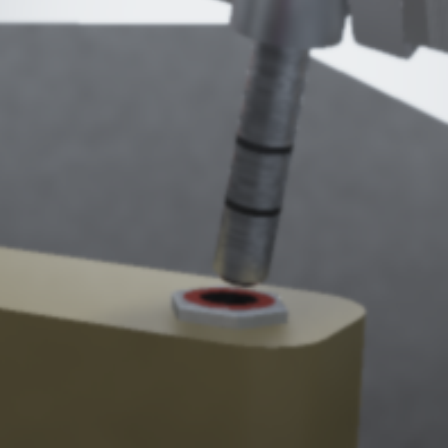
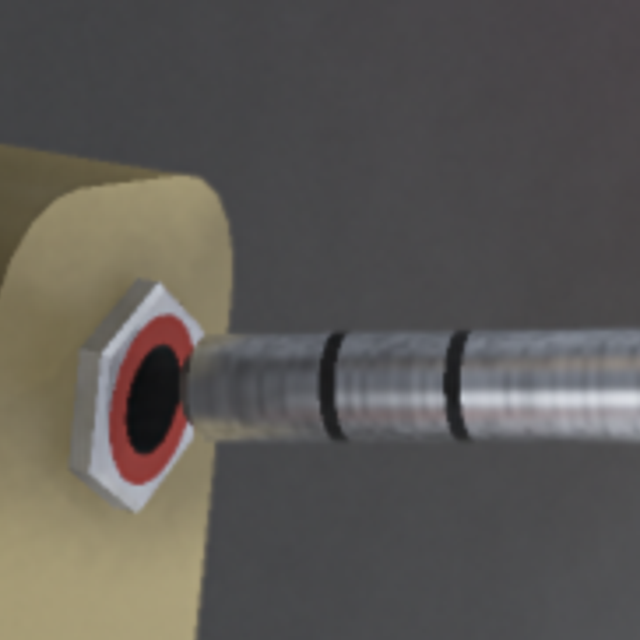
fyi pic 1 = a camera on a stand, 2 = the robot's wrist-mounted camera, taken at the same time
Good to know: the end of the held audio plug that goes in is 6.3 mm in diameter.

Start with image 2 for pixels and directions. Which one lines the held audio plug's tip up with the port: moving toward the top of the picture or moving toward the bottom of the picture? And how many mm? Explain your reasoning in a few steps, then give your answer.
Tip at (193, 388), port at (153, 399)
Gap along the axis ≈ 2.5 mm
Pushed straight in, it lands at (156, 380)
Its miss has a component of 19.2 px toward the top of the picture
Scale that way ≈ 16.67 px/mm
Offset = 19.2 / 16.67 = 1.2 mm
So: Down, 1.2 mm

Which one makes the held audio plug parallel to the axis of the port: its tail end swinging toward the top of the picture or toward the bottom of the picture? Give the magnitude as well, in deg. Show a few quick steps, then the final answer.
Tip at (193, 388)
20 mm back along its center line: (517, 385)
If it were straight, that would be at (503, 451)
The difference has a component of 67.7 px toward the top of the picture
At about 17.48 px/mm, that's 67.7 / 17.48 = 3.9 mm
Its tail end leans asin(3.9 / 20) = 11° that way, so its tip points toward the bottom of the picture
So: Down, 11 deg

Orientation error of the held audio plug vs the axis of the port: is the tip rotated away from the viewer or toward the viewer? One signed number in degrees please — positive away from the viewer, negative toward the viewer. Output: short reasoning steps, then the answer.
If it were straight, the held audio plug would be seen about 64° from end-on
It's seen about 68° from end-on
Its tail end leans 68 - 64 = 4° away from the viewer, so its tip points toward the viewer
So: -4
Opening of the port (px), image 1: (229, 298)
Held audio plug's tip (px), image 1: (239, 279)
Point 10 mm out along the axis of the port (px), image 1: (233, 213)
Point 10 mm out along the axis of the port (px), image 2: (303, 430)
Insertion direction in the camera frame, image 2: [-0.92, -0.17, 0.35]
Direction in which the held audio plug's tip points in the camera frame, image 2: [-0.96, 0.02, 0.27]
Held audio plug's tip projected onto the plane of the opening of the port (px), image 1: (238, 300)
